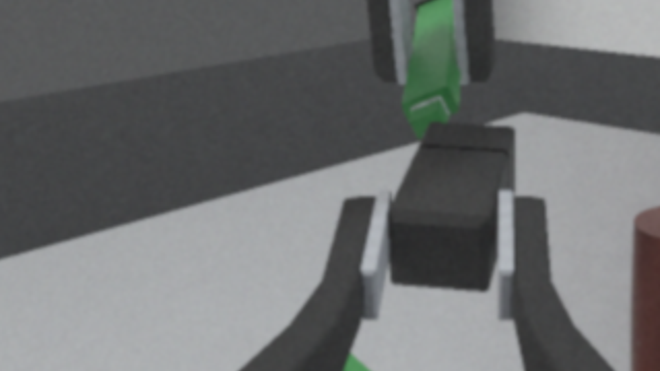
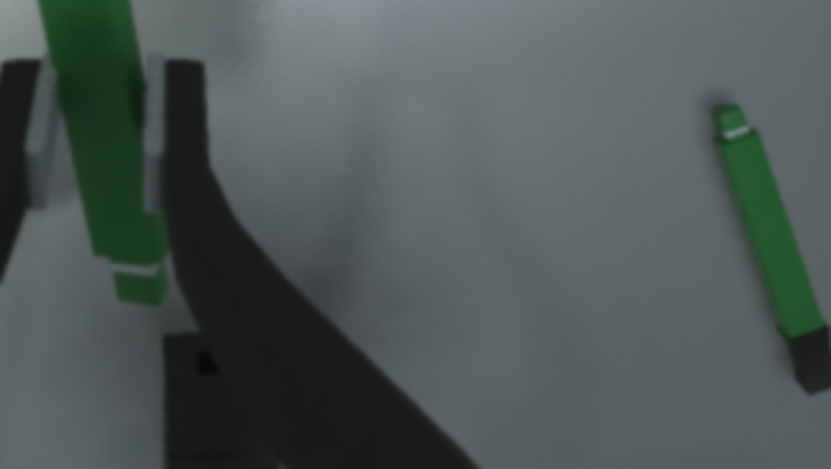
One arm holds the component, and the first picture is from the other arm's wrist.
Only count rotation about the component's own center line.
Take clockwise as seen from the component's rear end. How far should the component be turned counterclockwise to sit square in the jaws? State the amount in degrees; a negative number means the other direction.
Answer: 20
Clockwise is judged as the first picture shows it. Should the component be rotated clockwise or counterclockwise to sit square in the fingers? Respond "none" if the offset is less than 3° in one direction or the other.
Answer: Clockwise
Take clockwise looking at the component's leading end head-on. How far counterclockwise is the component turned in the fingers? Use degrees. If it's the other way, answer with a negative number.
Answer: 20
